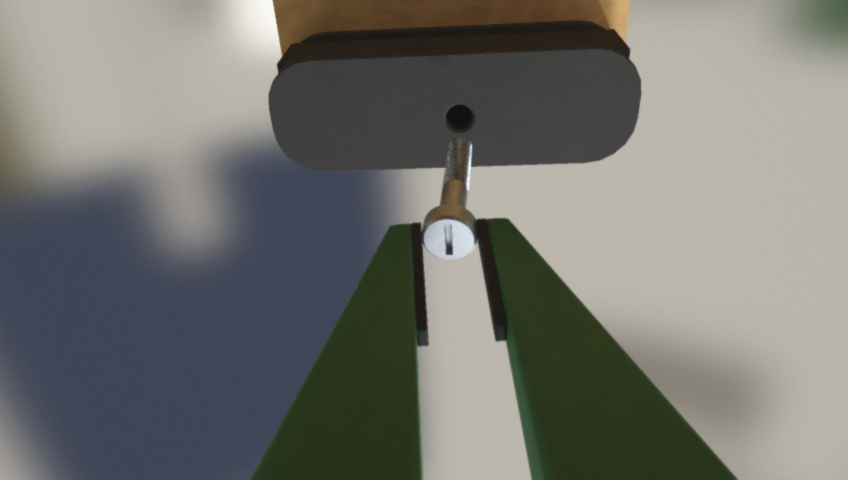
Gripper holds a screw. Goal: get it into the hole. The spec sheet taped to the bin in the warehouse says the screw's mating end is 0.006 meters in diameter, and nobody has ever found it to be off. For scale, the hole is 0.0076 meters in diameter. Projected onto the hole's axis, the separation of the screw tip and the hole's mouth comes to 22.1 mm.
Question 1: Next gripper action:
Tilt the screw's tail end 4.5° right and 4.1° toward the camera, pivoting on its tip. Move the screw 1.4 mm away from the camera. Then slide it straight in.

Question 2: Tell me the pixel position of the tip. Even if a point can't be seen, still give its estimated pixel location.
[460, 147]

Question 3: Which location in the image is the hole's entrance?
[459, 118]

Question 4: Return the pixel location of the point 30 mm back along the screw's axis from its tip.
[451, 216]

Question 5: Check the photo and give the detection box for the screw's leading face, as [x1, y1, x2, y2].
[448, 137, 472, 157]

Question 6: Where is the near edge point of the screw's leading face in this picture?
[459, 136]

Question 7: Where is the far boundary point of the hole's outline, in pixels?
[459, 130]

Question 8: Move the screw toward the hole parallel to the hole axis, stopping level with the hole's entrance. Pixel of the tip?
[459, 113]

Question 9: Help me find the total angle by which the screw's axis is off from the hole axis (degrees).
6.1°
